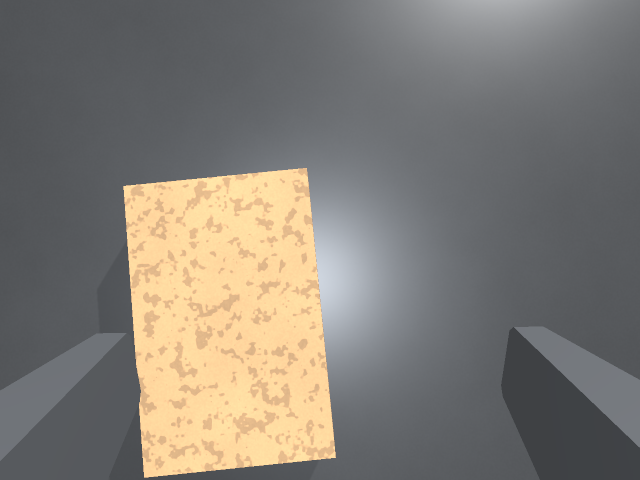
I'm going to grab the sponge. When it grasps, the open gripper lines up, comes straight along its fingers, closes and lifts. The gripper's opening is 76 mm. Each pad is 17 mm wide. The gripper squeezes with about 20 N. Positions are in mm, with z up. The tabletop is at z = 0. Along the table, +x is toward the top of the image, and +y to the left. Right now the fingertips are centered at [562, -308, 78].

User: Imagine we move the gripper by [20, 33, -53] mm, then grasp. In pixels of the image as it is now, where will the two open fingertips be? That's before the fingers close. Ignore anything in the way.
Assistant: [100, 268] and [336, 265]

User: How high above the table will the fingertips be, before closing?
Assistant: 25 mm

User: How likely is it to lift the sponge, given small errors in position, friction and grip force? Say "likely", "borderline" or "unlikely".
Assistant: likely

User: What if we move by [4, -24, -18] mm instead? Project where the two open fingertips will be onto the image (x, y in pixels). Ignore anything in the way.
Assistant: [264, 331] and [574, 326]

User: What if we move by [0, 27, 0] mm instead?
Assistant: [5, 364] and [375, 358]

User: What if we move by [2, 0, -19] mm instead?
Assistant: [166, 341] and [473, 336]

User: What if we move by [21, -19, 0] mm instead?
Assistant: [229, 261] and [592, 256]
